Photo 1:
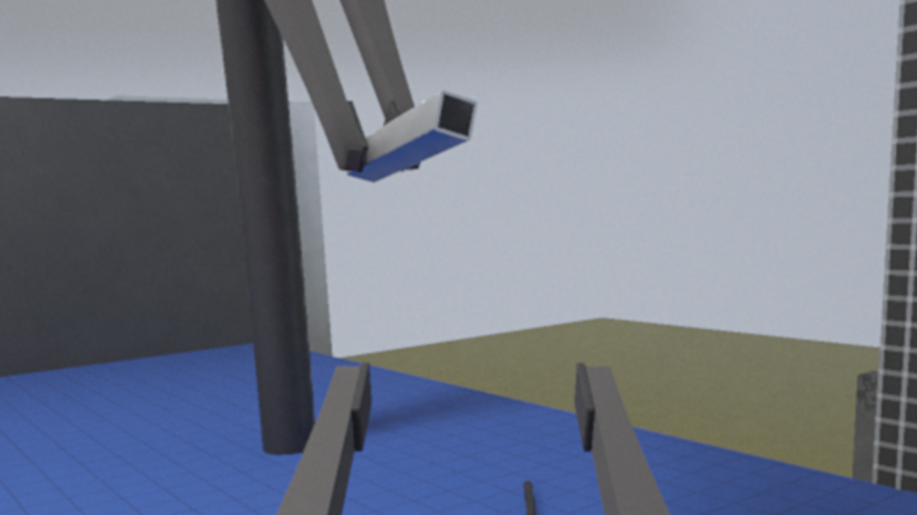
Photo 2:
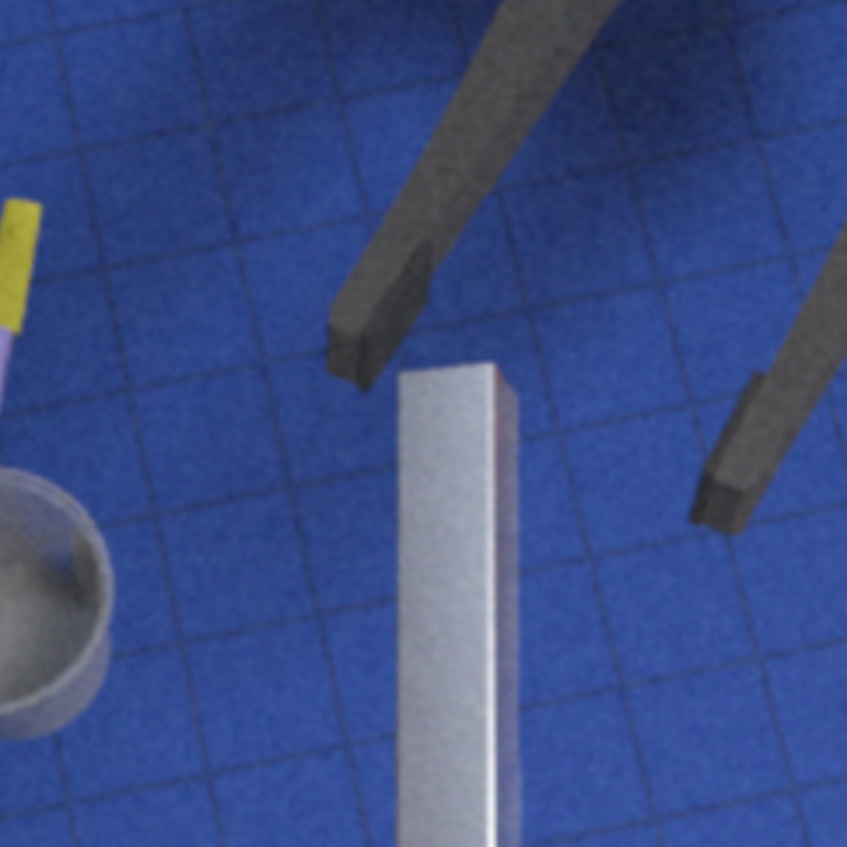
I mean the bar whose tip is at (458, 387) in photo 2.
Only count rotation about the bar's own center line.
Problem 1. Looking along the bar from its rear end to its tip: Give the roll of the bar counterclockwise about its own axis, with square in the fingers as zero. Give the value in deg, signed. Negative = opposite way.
+16
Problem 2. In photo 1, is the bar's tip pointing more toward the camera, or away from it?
Toward
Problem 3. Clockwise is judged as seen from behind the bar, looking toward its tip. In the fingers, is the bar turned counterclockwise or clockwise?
Counterclockwise
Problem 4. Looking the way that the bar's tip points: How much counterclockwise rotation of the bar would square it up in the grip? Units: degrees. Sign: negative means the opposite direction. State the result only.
-16
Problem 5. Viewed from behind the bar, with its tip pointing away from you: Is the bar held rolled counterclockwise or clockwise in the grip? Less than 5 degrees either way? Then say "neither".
Counterclockwise
